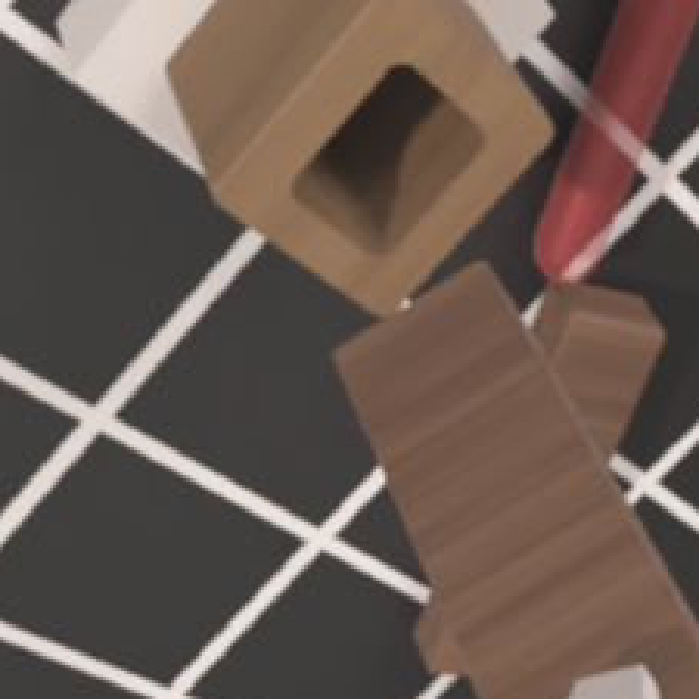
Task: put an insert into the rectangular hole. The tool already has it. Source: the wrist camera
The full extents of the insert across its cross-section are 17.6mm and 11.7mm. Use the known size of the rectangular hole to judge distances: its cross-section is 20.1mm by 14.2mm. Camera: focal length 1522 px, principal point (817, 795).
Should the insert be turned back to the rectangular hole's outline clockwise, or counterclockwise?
counterclockwise

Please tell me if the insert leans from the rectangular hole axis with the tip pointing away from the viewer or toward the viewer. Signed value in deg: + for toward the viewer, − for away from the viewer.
0

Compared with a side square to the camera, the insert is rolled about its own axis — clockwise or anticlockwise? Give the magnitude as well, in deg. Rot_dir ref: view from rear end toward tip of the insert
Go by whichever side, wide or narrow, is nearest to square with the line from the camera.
anticlockwise, 9 degrees
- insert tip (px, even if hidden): (435, 343)
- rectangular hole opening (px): (390, 164)
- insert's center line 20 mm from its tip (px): (494, 461)
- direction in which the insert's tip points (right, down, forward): [-0.41, -0.72, 0.56]
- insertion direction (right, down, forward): [-0.42, -0.72, 0.56]
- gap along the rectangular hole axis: 34 mm
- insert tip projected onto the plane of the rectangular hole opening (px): (351, 176)
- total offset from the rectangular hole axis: 5 mm
